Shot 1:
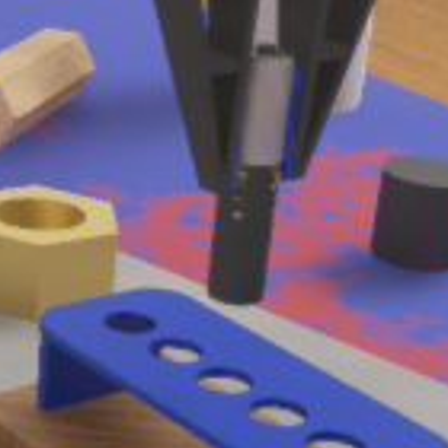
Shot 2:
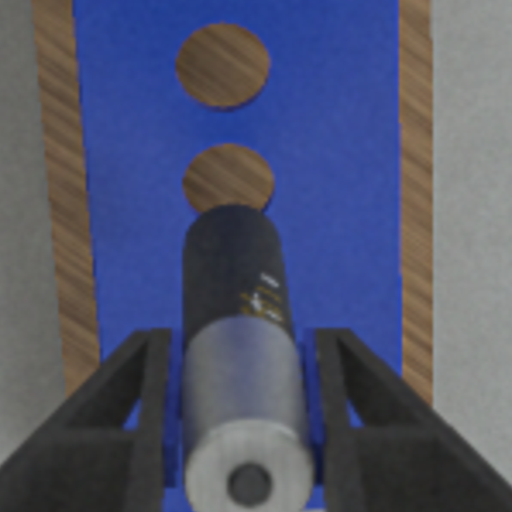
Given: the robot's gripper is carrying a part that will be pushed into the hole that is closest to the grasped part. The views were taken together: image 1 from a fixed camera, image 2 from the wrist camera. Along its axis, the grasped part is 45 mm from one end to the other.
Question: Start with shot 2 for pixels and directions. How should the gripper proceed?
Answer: It's lined up and straight, so guide it straight in.
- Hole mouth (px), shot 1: (224, 379)
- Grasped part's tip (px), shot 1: (234, 296)
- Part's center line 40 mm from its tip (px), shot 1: (261, 76)
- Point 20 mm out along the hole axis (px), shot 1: (236, 280)
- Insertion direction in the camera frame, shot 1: [-0.09, 0.88, 0.47]
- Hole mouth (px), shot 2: (228, 187)
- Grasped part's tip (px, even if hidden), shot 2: (232, 247)
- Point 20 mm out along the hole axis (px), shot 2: (232, 260)
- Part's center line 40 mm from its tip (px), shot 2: (247, 452)
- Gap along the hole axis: 17 mm
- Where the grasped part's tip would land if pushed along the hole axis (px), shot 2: (228, 186)
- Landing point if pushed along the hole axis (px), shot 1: (224, 379)
